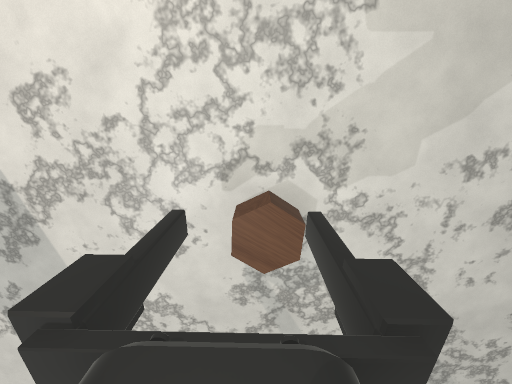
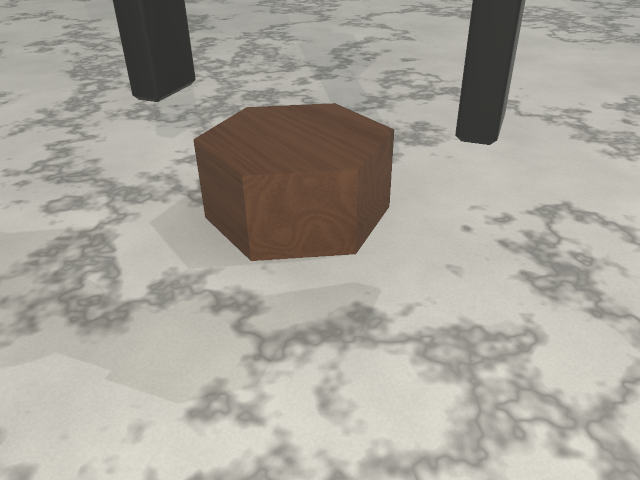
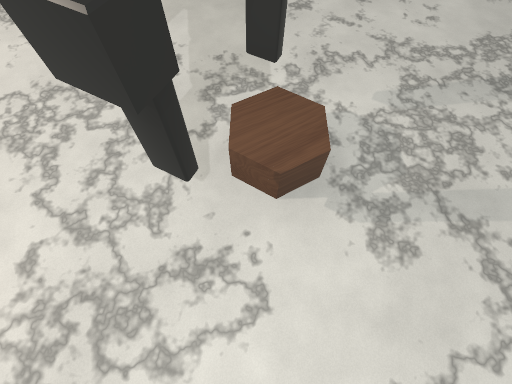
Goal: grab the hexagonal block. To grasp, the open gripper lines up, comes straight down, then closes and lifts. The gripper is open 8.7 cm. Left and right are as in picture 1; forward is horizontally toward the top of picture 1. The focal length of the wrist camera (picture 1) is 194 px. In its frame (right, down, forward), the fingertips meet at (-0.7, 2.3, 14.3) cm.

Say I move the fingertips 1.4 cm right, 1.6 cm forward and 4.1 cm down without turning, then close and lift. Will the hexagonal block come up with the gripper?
No.
